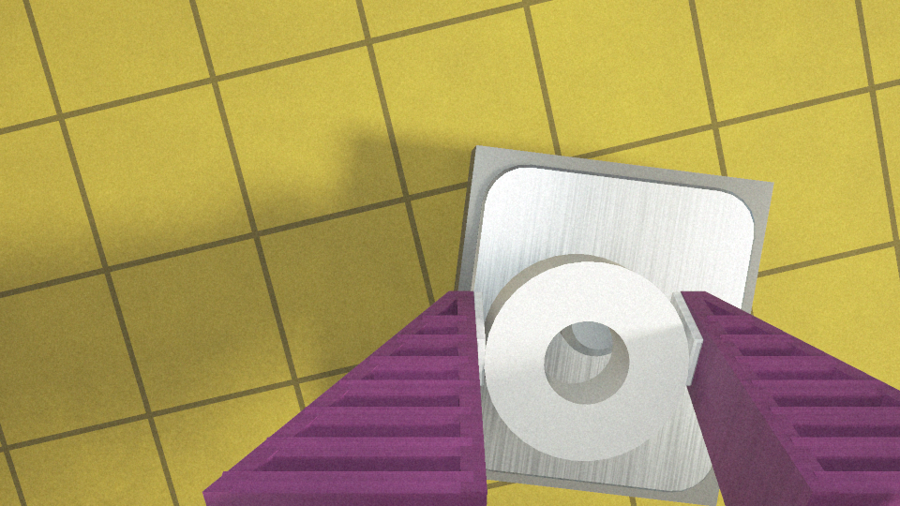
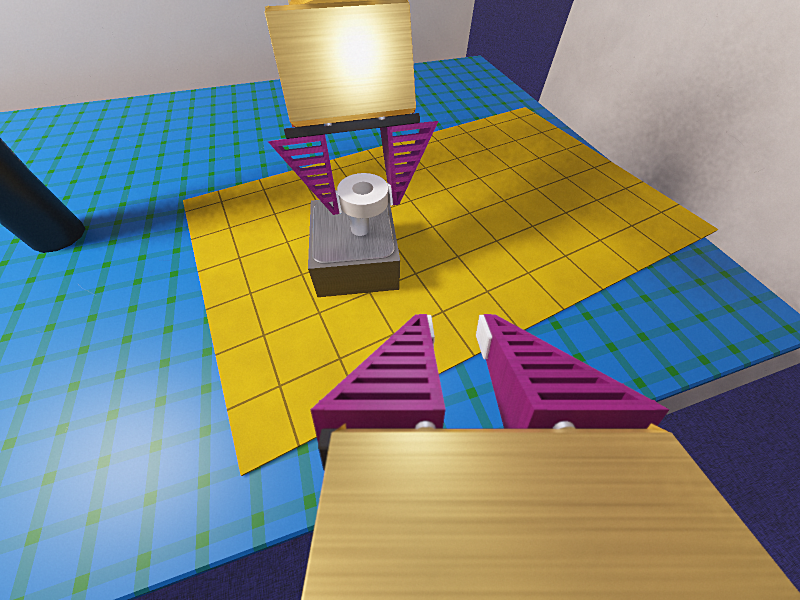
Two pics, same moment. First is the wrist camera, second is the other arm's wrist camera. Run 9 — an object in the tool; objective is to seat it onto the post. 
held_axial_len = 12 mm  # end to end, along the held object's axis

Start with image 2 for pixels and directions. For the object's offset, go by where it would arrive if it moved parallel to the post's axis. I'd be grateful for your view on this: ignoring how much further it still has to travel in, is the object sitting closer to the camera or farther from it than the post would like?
farther
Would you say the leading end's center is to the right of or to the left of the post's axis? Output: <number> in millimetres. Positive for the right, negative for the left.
+4.8
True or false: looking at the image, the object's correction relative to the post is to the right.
False
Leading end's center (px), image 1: x=573, y=345
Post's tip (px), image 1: x=598, y=322
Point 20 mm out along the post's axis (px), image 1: x=624, y=348
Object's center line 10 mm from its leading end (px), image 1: x=583, y=359
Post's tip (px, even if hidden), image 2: x=358, y=209
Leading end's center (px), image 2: x=363, y=202
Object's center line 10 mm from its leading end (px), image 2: x=362, y=191
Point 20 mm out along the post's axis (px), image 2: x=355, y=186
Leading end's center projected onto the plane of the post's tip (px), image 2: x=364, y=204
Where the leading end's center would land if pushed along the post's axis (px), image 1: x=571, y=342
